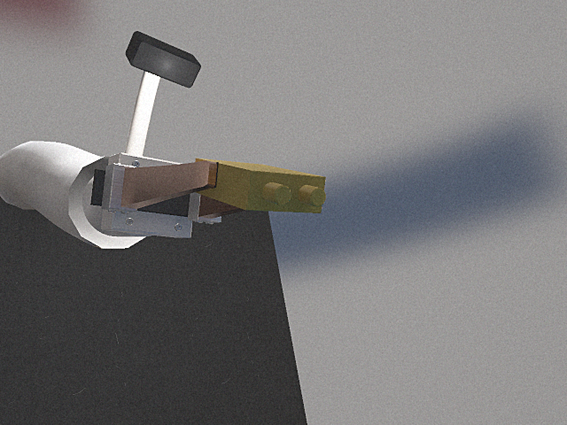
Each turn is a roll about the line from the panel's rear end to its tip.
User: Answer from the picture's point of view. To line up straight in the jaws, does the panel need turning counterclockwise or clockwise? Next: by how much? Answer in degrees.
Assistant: 5° clockwise
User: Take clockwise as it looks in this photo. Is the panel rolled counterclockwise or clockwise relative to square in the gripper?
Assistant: counterclockwise
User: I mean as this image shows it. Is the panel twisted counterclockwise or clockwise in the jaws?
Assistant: counterclockwise
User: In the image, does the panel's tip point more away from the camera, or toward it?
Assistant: toward
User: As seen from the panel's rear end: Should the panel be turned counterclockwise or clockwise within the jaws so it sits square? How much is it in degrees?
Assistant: 5° counterclockwise
